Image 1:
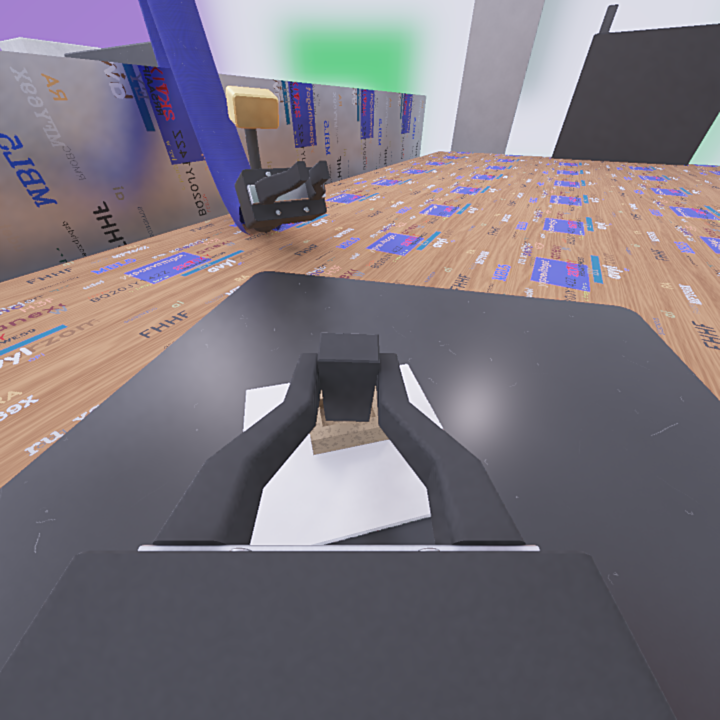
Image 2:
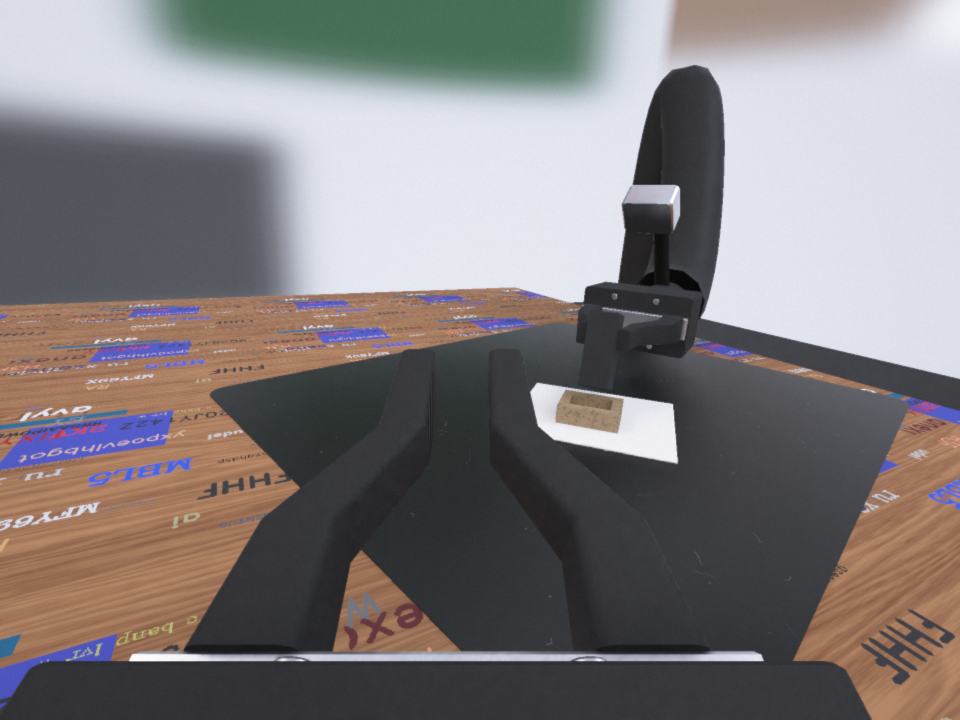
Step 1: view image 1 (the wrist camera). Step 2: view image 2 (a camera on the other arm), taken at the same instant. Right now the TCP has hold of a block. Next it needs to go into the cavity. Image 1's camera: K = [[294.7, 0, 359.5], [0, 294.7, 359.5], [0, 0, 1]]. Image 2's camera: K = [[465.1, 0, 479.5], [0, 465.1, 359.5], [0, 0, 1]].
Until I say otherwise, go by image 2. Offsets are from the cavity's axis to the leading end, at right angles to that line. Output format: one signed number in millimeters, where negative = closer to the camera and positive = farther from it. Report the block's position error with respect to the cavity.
8.5
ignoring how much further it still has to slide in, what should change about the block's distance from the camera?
make it closer
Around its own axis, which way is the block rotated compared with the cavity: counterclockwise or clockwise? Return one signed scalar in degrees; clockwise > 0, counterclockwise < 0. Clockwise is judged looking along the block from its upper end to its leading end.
+13
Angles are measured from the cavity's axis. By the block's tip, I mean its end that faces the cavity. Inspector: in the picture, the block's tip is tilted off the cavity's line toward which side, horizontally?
Left
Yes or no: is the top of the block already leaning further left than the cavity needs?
no
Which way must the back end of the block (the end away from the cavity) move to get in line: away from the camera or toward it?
Toward it
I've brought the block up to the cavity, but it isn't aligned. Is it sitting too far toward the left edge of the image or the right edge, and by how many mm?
The right edge, 1.3 mm
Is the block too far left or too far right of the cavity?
right
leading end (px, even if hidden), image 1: (347, 410)
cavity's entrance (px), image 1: (346, 407)
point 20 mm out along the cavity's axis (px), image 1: (344, 381)
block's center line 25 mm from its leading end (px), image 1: (348, 386)
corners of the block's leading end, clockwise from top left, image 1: (328, 399), (367, 400), (367, 421), (326, 420)
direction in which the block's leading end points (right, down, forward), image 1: [-0.04, 0.56, 0.83]
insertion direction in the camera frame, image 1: [0.00, 0.76, 0.65]
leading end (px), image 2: (594, 387)
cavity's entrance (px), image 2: (591, 401)
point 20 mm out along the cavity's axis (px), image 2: (594, 375)
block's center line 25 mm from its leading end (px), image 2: (600, 353)
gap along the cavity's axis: 7.9 mm
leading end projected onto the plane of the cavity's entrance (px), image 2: (593, 397)
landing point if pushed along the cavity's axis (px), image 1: (348, 420)
